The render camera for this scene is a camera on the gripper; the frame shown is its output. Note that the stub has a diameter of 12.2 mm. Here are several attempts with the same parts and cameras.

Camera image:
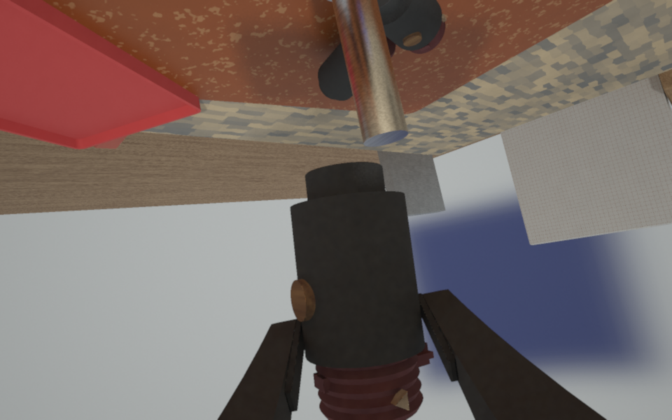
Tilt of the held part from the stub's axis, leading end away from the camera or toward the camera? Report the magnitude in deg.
0 deg

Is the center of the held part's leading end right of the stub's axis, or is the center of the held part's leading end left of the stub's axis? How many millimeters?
Left, 13.2 mm
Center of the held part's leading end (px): [343, 171]
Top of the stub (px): [385, 138]
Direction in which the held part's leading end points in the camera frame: [-0.11, -0.99, 0.10]
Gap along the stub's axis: 5.2 mm

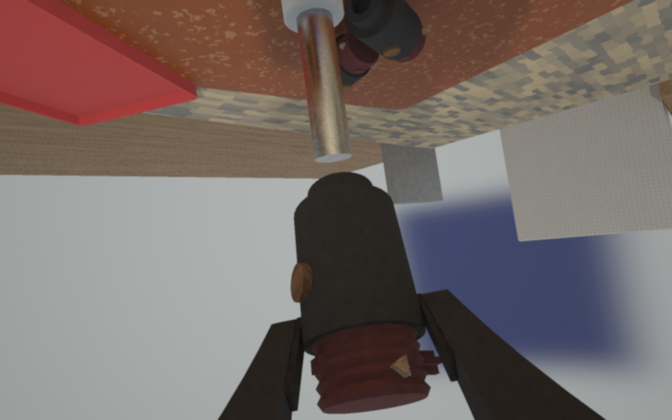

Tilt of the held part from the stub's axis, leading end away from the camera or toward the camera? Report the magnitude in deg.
Away, 30 deg

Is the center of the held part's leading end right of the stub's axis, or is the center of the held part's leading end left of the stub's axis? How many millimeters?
Right, 0.6 mm
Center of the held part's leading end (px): [340, 192]
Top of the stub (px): [333, 158]
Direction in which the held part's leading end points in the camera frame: [-0.12, -0.82, 0.56]
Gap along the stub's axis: 11.2 mm

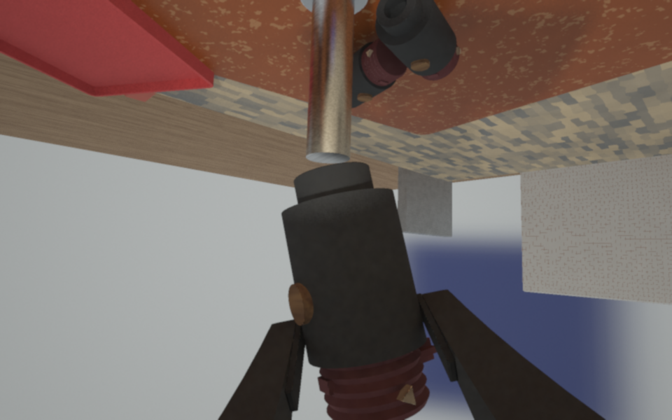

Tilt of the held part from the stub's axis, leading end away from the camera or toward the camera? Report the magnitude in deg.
Away, 2 deg

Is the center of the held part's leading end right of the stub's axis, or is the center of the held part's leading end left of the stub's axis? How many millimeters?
Right, 1.1 mm
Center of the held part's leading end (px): [331, 174]
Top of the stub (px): [327, 158]
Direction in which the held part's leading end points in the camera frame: [-0.20, -0.97, 0.14]
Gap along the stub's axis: 3.7 mm

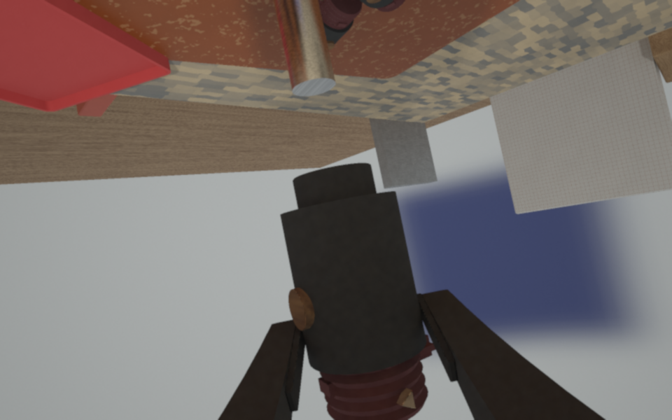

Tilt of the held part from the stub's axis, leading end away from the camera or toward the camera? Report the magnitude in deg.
0 deg

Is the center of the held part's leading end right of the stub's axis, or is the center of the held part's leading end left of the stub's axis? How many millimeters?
0.0 mm
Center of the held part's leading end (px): [331, 172]
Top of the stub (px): [314, 87]
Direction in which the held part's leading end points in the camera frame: [-0.20, -0.98, 0.04]
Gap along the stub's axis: 24.0 mm

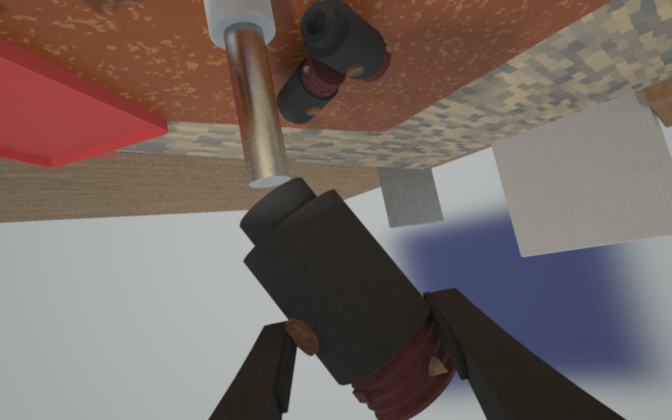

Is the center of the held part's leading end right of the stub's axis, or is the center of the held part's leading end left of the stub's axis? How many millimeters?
Left, 0.7 mm
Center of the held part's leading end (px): [271, 202]
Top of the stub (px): [270, 182]
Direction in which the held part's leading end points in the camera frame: [-0.63, -0.77, 0.09]
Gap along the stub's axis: 6.7 mm

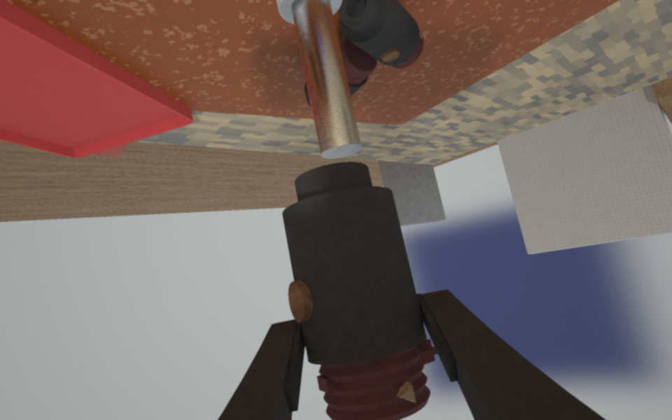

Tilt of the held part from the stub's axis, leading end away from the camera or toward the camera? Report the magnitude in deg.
Away, 3 deg

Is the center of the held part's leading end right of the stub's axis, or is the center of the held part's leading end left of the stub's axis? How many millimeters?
Left, 4.3 mm
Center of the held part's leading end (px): [331, 175]
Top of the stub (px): [341, 151]
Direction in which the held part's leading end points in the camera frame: [-0.20, -0.96, 0.20]
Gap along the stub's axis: 6.2 mm

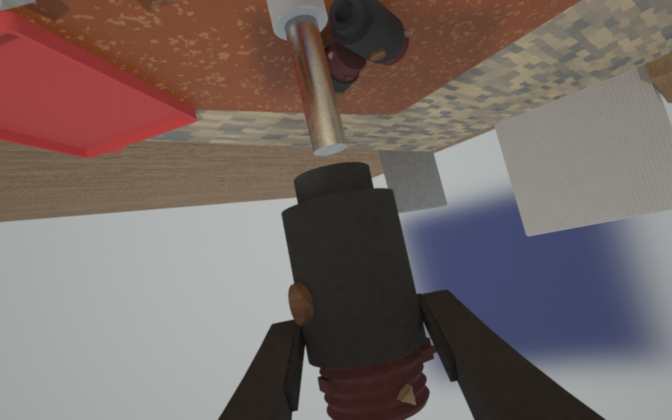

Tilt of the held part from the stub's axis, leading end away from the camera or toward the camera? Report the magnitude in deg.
Away, 2 deg

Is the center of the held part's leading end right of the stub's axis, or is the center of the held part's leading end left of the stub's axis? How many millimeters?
Left, 1.6 mm
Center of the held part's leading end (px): [331, 174]
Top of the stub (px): [330, 149]
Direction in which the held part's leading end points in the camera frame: [-0.20, -0.97, 0.14]
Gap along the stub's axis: 13.2 mm

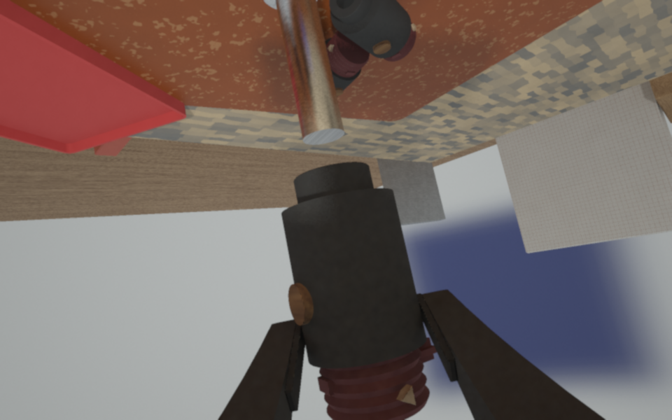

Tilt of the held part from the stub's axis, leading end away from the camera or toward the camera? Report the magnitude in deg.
0 deg

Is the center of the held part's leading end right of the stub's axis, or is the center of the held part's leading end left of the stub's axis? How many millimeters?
0.0 mm
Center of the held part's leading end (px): [331, 174]
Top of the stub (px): [323, 137]
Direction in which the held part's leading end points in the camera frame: [-0.20, -0.97, 0.14]
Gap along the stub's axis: 11.1 mm
